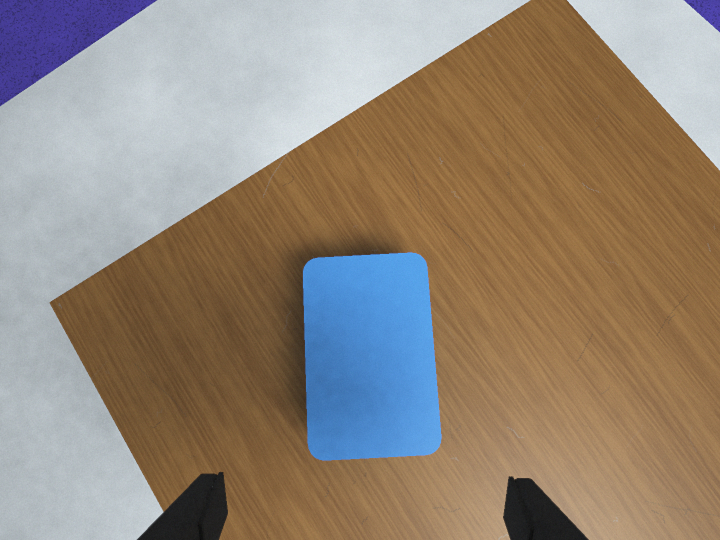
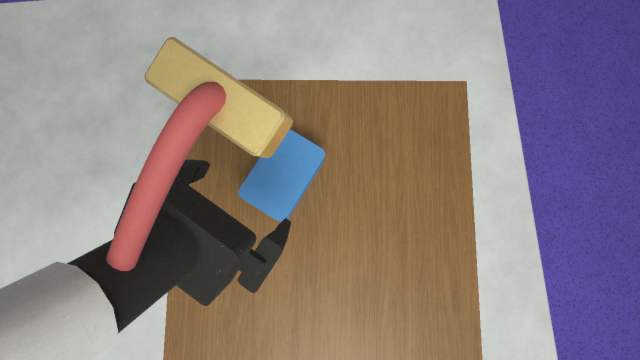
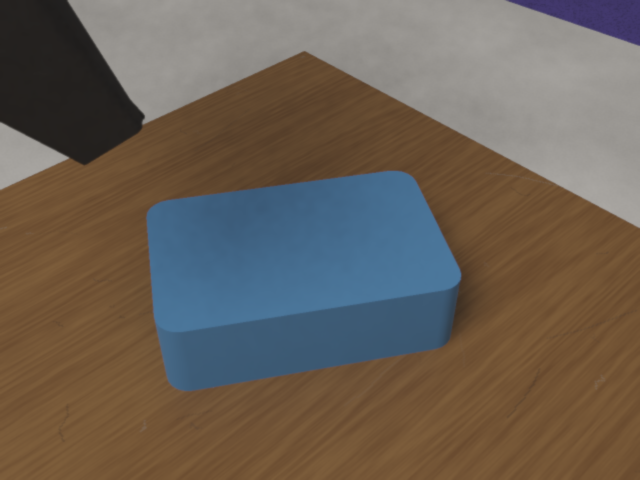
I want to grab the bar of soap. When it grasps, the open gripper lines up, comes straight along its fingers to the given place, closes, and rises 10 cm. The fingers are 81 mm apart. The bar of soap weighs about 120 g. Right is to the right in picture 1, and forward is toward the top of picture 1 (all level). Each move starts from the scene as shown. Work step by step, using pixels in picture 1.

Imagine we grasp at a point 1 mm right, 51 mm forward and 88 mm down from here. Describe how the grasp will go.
Open fingertips: [285, 333] and [447, 335]
Their height above the table: 11 mm
Way in: clear.
The fingers overlap it by 23 mm from their tips.
Width at the pads: 60 mm
Once gripped, the pads press on it head-on.
Weight: about 120 g
Center of mass: [369, 352]
The pads can hold that.
Answer: It's held firmly, and lifts cleanly.

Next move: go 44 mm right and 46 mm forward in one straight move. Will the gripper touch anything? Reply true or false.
Path of the gripper's tip: [365, 494] to [508, 334]
Height above the table: 99 mm to 99 mm
Nothing is in the way.
Answer: false

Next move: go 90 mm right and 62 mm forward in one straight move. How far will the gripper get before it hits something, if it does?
Path of the gripper's tip: [365, 494] to [652, 284]
Height above the table: 99 mm to 99 mm
Nothing is in the way.
Answer: All the way
